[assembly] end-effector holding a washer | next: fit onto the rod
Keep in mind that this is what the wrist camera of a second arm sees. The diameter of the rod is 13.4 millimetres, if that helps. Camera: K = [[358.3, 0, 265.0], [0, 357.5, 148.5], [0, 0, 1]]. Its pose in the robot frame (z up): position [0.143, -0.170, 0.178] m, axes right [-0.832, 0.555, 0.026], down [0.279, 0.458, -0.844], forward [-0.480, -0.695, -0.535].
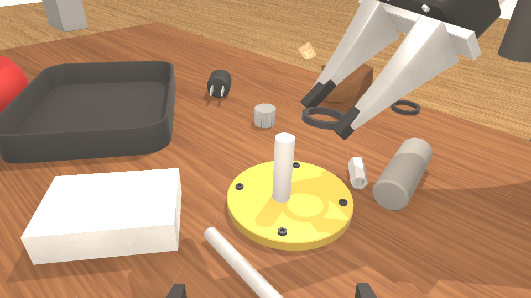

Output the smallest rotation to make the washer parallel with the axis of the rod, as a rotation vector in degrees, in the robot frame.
[-3, 7, 0]
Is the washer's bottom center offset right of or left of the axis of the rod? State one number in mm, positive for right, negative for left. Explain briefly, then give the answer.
Bottom at [323, 120], rod at [285, 137]
Gap along the axis ≈ 3.5 mm
Pushed straight on, it lands at [323, 125]
Its miss has a component of 36.8 px right
Scale that way ≈ 1.48 px/mm
Offset = 36.8 / 1.48 = 24.9 mm
=> 24.9
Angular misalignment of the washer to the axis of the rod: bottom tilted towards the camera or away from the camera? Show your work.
Bottom at [323, 120]
10 mm back along its center line: [326, 107]
If it were straight, that would be at [325, 107]
The difference has a component of 0.7 px away from the camera
At about 0.63 px/mm, that's 0.7 / 0.63 = 1.1 mm
Its upper end leans asin(1.1 / 10) = 6° that way, so its bottom points towards the camera
=> Towards
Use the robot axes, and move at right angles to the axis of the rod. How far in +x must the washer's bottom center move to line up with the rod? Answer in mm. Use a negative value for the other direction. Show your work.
Move right ≈ -25.0 mm, along [-0.75, 0.67, 0.00]
Move away from the camera ≈ -22.4 mm, along [-0.67, -0.75, 0.00]
x: -25.0 × -0.75 + -22.4 × -0.67 = 33.8 mm
=> 33.8
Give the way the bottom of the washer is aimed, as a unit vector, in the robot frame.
[0.12, 0.05, -0.99]
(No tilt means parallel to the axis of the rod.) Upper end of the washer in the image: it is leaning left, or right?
right
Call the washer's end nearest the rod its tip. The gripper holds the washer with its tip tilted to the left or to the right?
The tip is tilted to the left.
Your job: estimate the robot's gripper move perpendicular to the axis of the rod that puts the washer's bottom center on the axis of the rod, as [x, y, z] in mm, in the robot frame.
[33.5, 0.1, 0.0]
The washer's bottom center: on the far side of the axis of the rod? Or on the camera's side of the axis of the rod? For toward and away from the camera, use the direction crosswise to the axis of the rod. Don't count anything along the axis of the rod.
Far side
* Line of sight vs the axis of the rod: 60°
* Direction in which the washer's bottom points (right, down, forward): [-0.09, 0.90, 0.44]
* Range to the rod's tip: 23.7 cm
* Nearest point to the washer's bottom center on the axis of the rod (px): [285, 133]
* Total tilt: 8°
